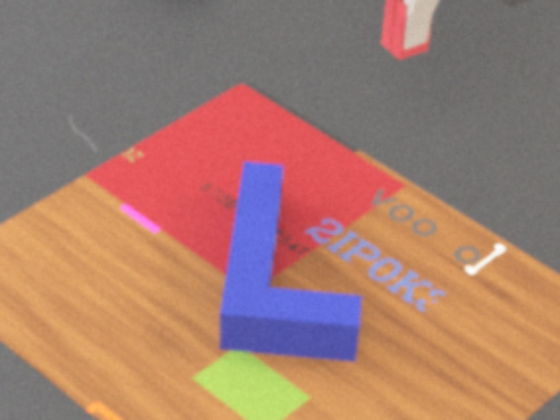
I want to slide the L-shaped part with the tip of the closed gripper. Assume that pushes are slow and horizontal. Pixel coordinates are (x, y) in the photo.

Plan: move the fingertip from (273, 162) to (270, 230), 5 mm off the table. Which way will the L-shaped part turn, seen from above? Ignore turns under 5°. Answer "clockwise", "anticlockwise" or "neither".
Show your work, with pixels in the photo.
In the photo, it goes mostly down.
The center of mass is at (268, 273). Projected to the push's height, it's at (268, 282).
The push's line passes through the center of mass.
Pushing down, through the center of mass, slides it with almost no turn.
Answer: neither
